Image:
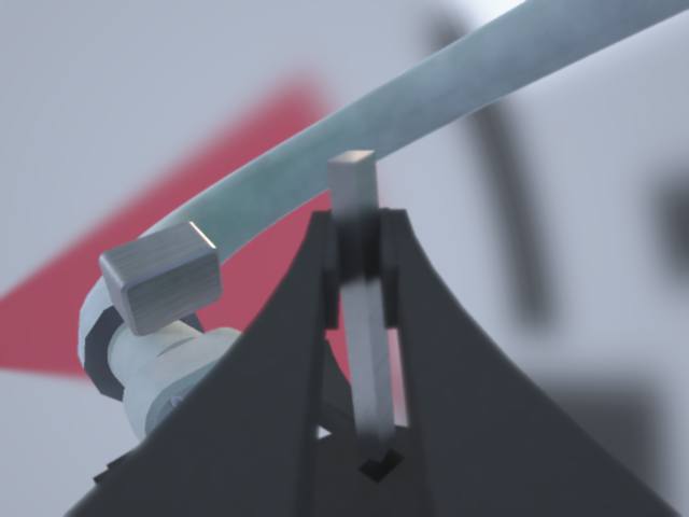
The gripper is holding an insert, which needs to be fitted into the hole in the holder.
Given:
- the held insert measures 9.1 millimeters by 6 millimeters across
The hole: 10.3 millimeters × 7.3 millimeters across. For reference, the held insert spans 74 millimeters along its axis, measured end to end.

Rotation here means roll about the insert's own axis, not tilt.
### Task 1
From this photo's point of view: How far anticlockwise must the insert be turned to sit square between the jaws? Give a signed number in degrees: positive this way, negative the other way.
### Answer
27
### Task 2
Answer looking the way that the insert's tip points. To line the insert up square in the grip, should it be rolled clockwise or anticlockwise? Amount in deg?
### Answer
27 degrees anticlockwise
